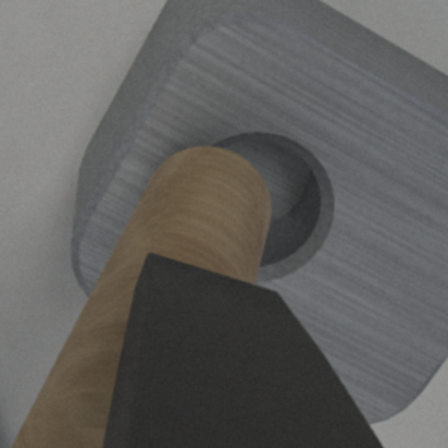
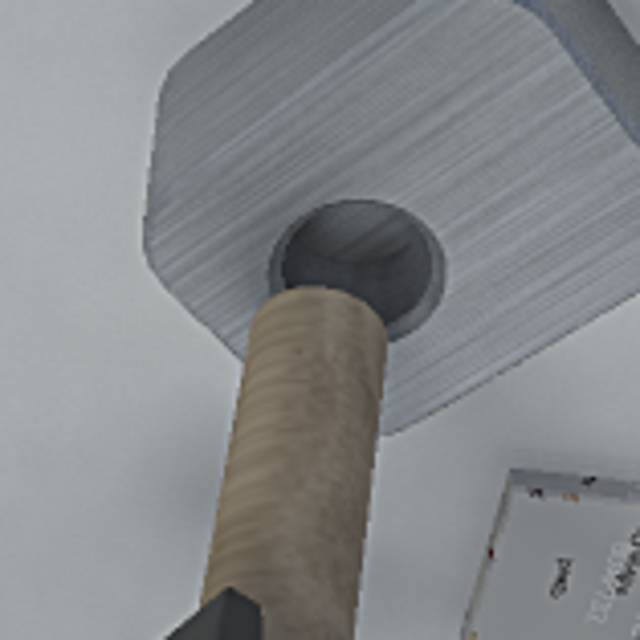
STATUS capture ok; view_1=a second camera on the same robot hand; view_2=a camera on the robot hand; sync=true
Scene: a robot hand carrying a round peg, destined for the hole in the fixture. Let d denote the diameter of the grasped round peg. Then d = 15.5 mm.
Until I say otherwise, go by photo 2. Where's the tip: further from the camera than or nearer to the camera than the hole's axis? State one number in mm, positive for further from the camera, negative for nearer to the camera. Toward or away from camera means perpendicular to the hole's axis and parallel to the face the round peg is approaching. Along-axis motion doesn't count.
4.5
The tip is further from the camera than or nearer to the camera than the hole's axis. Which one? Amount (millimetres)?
4.5 mm further
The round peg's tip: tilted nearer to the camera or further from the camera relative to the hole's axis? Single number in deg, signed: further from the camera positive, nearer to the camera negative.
-8
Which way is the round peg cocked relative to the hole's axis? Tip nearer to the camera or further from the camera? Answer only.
nearer
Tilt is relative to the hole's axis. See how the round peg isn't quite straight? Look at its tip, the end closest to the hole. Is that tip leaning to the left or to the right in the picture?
Right
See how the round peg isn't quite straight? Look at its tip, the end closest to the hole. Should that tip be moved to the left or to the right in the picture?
Left
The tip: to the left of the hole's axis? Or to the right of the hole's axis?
left
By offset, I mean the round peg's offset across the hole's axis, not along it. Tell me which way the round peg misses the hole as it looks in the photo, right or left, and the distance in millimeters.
Left, 4.1 millimeters
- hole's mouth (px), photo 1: (254, 209)
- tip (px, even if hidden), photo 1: (209, 203)
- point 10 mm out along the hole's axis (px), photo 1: (260, 241)
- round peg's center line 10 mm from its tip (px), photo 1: (199, 231)
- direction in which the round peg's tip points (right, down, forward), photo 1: [0.14, -0.46, 0.88]
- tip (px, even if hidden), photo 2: (321, 326)
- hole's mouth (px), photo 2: (357, 276)
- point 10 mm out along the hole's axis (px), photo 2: (358, 332)
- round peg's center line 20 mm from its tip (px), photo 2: (300, 460)
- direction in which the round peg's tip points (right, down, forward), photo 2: [0.11, -0.82, 0.57]
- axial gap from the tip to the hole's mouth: 2.9 mm
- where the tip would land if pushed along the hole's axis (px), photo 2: (321, 310)
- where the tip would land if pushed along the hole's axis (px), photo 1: (208, 195)
